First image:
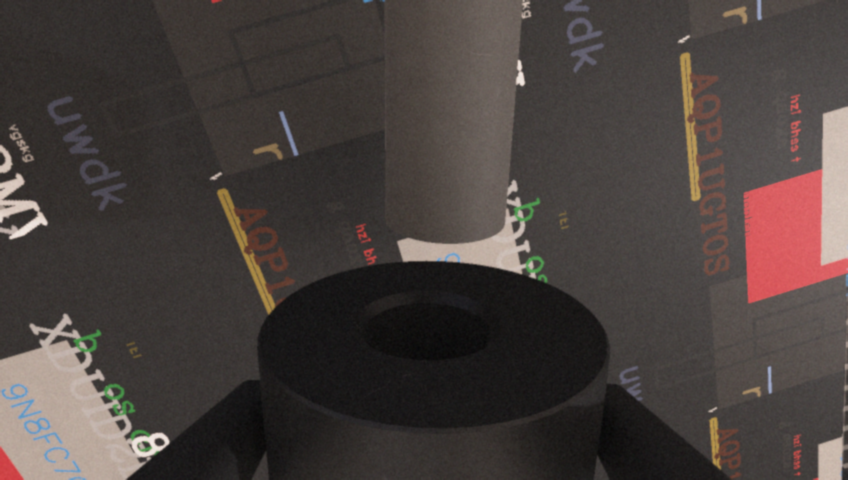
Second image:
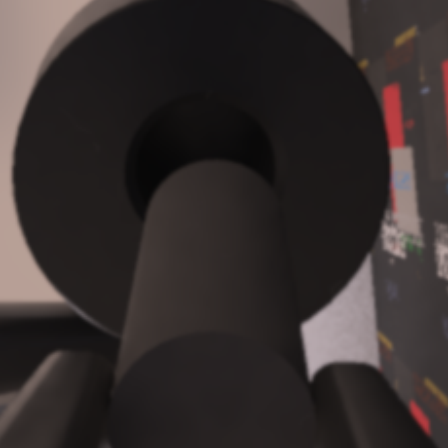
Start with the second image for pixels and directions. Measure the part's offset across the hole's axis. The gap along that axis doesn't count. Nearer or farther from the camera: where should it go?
nearer

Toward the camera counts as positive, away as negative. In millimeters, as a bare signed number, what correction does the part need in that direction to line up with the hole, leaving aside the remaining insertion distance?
3.1

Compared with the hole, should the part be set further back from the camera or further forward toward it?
Further forward

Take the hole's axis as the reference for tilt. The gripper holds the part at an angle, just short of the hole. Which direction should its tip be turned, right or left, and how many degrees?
Left, 4 degrees

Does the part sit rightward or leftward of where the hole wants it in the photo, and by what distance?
Leftward, 0.7 mm

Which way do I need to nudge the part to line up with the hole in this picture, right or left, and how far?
Right, 0.7 mm
